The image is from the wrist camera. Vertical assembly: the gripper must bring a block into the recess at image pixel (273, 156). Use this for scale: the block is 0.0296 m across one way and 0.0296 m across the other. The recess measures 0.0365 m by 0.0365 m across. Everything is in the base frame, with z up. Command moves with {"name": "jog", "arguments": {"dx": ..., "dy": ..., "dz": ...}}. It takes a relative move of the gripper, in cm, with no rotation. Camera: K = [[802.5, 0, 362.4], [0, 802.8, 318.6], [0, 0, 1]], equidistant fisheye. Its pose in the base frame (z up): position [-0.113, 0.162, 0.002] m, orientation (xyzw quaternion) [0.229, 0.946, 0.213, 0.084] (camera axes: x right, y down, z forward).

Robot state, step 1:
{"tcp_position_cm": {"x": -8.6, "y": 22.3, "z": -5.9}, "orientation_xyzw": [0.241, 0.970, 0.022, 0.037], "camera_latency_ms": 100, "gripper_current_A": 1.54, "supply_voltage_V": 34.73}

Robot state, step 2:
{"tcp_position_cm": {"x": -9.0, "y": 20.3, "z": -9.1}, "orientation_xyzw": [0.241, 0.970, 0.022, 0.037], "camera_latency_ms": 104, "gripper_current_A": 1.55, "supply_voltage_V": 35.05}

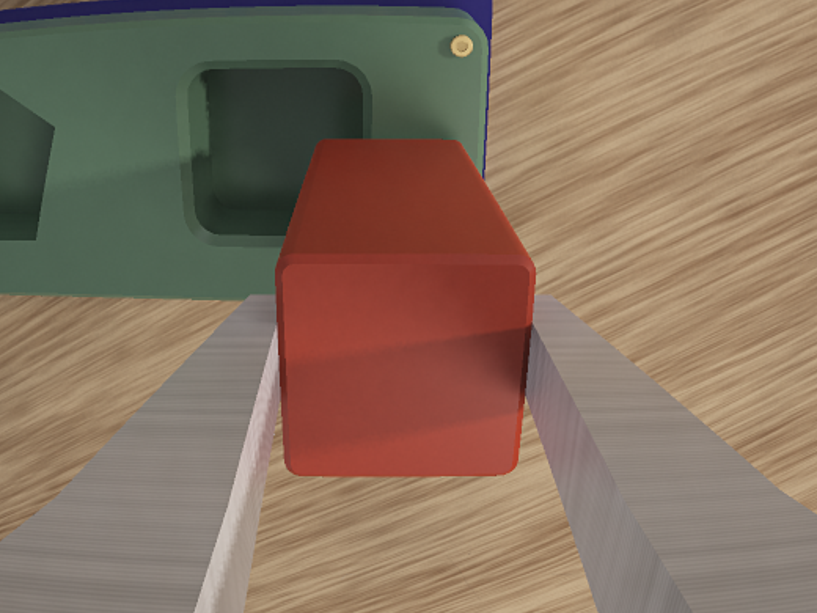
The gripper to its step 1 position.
{"name": "jog", "arguments": {"dx": 0.4, "dy": 2.0, "dz": 3.2}}
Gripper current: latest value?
1.55 A
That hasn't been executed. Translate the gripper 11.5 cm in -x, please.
{"name": "jog", "arguments": {"dx": -11.5, "dy": 0.0, "dz": 0.0}}
